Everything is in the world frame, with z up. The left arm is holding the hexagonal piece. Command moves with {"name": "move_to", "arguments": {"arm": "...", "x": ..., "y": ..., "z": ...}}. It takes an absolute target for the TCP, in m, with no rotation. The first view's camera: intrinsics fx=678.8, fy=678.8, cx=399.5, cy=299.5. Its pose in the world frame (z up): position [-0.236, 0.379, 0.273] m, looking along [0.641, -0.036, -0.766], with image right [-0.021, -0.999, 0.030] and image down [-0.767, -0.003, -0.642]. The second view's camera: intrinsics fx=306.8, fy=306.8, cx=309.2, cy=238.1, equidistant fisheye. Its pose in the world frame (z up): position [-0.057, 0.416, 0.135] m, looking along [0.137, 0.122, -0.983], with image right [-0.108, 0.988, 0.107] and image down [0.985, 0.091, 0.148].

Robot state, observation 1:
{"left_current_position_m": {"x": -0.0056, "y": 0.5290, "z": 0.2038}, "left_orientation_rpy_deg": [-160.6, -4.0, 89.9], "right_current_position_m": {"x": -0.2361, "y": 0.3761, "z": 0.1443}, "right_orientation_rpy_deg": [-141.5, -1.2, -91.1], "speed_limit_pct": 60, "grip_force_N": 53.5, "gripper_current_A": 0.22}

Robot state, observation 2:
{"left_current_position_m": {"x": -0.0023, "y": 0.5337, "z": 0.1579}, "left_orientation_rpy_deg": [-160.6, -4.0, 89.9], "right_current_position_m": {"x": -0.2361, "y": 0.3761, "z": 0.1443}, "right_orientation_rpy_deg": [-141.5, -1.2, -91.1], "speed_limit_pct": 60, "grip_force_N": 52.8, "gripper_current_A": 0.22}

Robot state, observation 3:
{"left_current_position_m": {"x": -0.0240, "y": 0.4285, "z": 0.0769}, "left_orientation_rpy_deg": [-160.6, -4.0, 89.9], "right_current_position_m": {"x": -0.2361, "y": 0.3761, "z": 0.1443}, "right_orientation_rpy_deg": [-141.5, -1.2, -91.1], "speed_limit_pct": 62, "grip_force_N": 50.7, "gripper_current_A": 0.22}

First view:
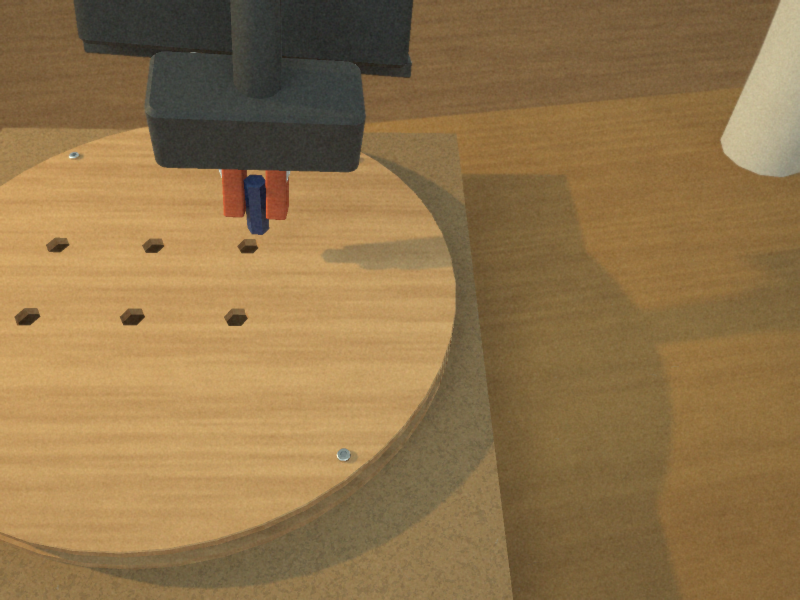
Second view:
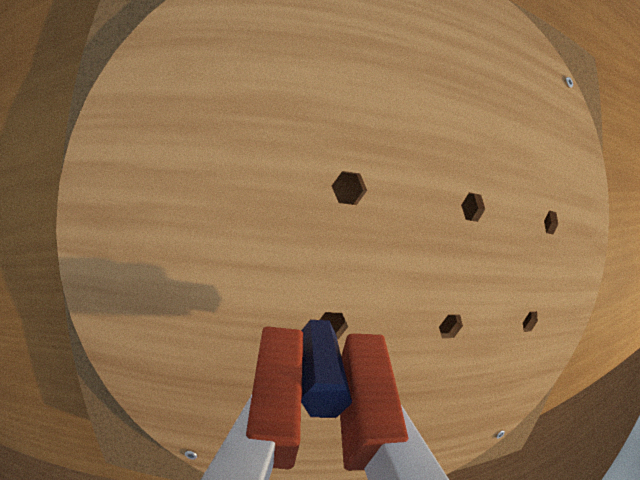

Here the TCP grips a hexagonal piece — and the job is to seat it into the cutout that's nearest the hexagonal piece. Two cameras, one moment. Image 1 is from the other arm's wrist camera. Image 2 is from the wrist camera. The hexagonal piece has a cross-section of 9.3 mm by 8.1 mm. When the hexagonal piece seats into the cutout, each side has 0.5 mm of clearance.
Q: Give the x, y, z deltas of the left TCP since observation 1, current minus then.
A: {"x": -0.0184, "y": -0.1005, "z": -0.1269}
